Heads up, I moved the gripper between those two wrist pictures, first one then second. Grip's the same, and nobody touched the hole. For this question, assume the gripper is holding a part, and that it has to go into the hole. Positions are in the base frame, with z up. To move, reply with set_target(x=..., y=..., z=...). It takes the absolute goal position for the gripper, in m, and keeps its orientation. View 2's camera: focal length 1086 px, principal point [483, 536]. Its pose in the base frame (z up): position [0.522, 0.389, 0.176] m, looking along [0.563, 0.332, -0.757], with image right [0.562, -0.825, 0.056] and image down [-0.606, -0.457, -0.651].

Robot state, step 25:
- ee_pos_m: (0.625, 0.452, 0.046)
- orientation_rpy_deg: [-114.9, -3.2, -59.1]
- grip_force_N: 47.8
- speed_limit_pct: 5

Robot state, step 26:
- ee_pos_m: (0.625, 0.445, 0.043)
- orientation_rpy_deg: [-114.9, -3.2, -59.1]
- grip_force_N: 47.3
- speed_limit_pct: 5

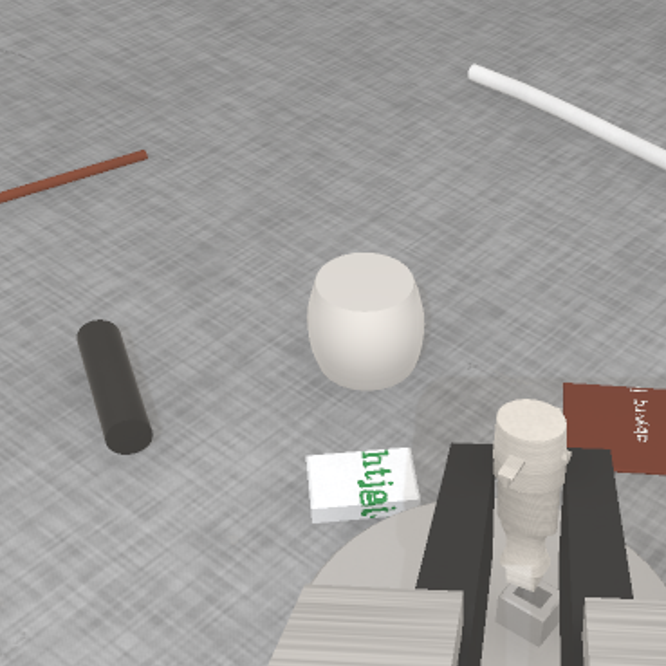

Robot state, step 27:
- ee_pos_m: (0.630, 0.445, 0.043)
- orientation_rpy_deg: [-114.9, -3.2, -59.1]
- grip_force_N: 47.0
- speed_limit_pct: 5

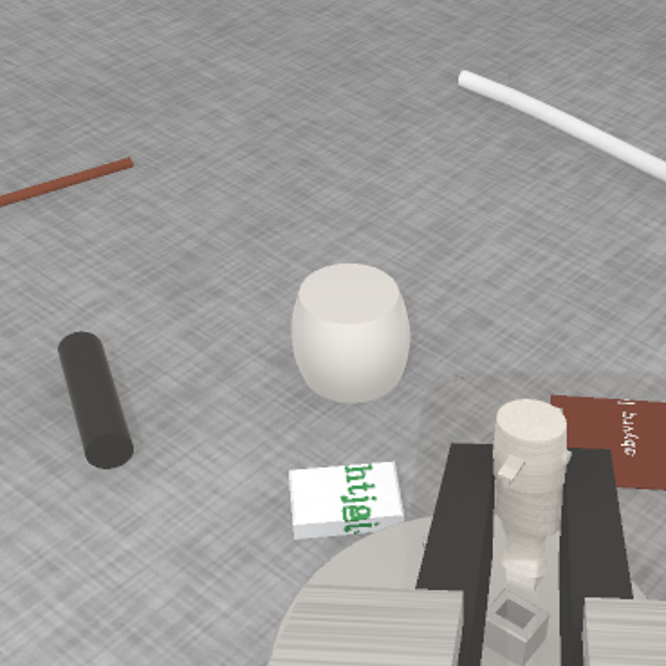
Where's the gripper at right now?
(0.630, 0.445, 0.043)

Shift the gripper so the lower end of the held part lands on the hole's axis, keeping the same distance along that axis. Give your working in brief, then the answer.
Now at (0.630, 0.445, 0.043)
Move by (-0.003, -0.001, 0.000)
x: 0.630 - 0.003 = 0.627
y: 0.445 - 0.001 = 0.444
z: 0.043 + 0.000 = 0.043
=> set_target(x=0.627, y=0.444, z=0.043)
